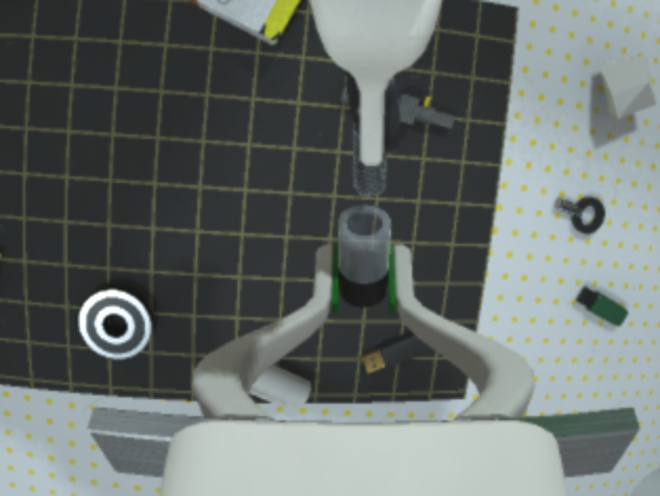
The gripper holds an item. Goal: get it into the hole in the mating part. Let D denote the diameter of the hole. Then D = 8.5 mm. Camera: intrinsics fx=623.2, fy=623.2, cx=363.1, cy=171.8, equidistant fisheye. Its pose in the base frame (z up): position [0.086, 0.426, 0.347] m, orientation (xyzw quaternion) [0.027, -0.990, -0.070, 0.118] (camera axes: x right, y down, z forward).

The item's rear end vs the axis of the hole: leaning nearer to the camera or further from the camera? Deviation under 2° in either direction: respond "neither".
Nearer
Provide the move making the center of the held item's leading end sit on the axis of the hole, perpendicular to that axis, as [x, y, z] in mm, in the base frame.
[3.3, 6.7, 10.5]
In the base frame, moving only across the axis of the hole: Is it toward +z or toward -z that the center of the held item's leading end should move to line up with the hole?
+z
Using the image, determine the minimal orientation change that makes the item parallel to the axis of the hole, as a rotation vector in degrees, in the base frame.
[7, 0, -2]
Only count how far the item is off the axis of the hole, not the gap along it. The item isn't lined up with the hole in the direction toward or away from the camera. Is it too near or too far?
Too far
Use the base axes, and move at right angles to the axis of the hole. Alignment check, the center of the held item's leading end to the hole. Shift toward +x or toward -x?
+x
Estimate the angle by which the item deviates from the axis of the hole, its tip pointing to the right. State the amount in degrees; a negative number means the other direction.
1
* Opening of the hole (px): [364, 222]
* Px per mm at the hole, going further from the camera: 3.0
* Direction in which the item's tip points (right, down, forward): [0.00, 0.70, 0.72]
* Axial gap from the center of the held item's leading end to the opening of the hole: 0.6 mm
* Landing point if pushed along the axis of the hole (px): [369, 186]
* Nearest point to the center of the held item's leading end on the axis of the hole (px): [364, 221]
